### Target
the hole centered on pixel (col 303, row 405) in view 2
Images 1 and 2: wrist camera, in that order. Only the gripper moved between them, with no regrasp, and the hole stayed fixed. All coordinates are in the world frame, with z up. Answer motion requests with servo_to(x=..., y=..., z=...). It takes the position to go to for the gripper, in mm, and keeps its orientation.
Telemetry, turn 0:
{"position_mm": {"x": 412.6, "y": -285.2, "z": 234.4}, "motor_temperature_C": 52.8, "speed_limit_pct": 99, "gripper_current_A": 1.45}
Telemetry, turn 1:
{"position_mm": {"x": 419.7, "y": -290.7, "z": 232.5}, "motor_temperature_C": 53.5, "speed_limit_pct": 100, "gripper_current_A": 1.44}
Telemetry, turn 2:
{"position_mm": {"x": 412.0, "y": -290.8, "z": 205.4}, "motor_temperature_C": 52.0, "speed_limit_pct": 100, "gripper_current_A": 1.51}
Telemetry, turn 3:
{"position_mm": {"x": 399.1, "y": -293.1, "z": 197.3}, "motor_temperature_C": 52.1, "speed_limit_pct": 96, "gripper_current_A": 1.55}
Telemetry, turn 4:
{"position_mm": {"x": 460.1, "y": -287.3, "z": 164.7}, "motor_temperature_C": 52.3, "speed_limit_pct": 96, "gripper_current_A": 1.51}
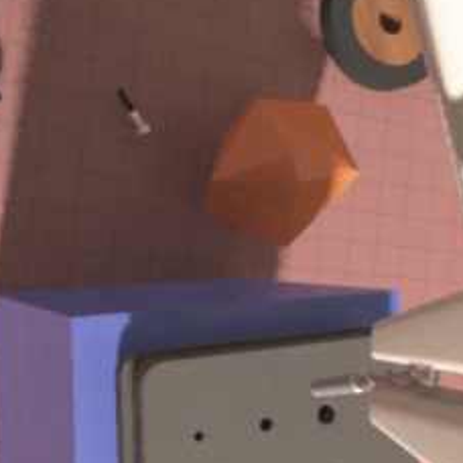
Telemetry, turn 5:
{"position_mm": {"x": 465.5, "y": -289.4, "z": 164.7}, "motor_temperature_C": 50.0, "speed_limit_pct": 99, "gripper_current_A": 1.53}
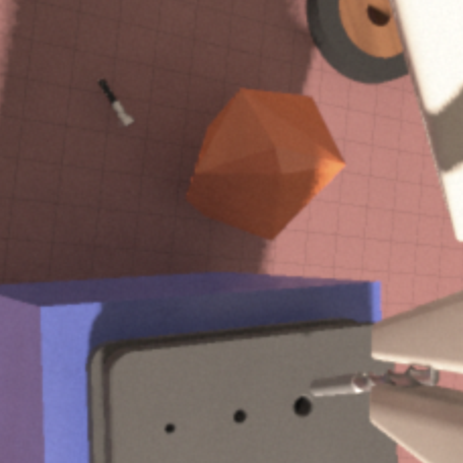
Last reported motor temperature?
50.0 C
